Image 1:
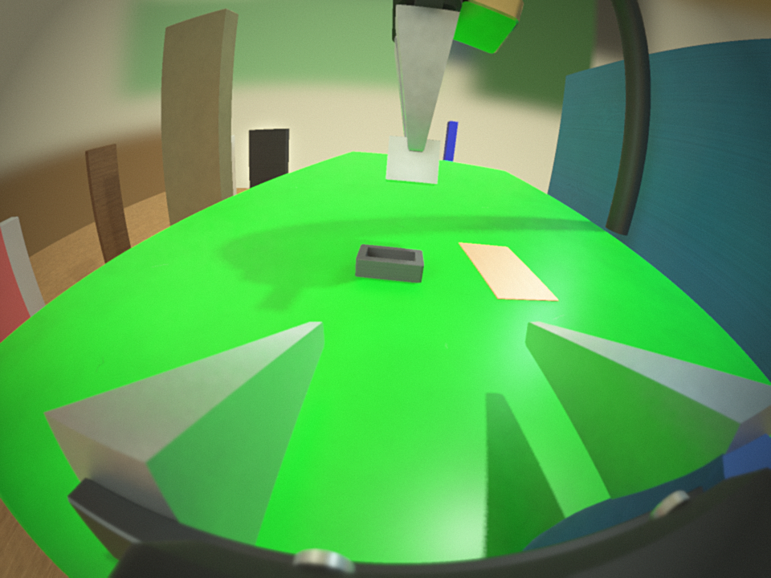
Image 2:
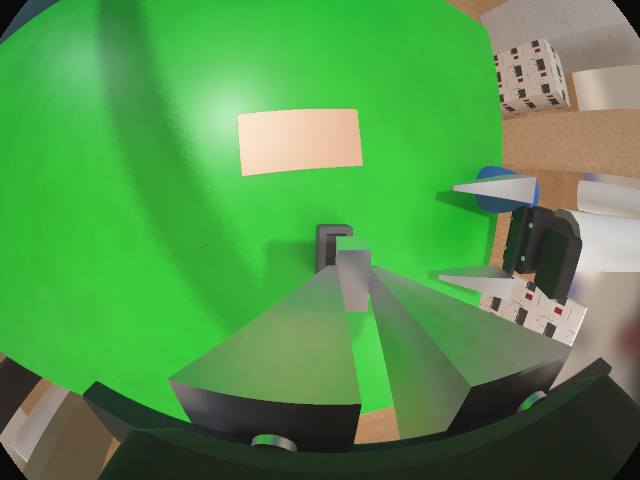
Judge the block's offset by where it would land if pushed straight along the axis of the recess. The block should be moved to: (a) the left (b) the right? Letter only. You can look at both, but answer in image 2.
b

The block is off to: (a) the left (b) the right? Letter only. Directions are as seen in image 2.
a

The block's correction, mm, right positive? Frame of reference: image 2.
7 mm

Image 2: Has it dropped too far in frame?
No

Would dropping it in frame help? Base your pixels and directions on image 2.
Yes

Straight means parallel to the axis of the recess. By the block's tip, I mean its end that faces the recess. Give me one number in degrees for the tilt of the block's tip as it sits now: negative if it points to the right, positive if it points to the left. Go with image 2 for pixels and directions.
-15°
